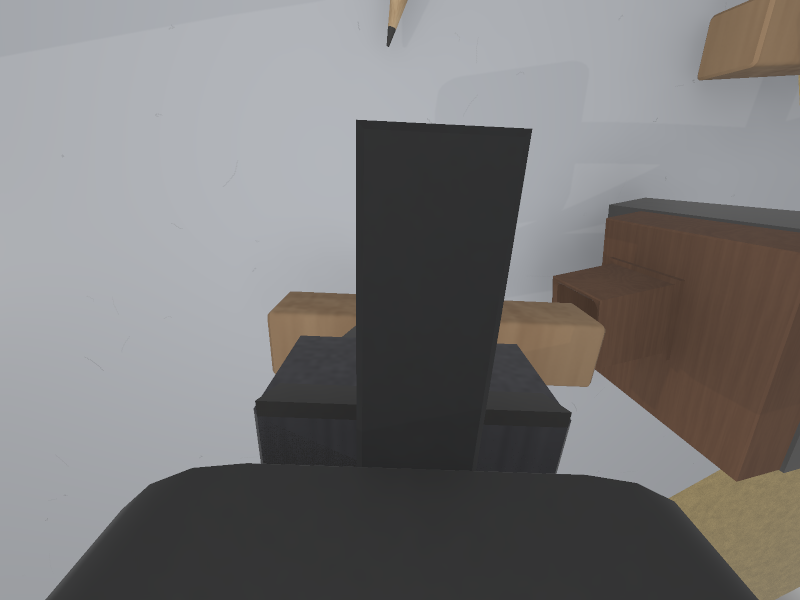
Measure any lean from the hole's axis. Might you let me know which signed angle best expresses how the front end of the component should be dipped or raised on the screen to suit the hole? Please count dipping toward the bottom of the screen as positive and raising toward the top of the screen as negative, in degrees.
-15°

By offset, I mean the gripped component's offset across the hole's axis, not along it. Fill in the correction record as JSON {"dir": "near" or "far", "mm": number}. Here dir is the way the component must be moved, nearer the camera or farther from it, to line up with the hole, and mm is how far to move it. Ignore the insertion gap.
{"dir": "far", "mm": 10.7}

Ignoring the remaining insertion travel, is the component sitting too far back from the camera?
No.

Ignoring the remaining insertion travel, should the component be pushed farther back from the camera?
Yes.

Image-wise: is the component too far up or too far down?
Too far down
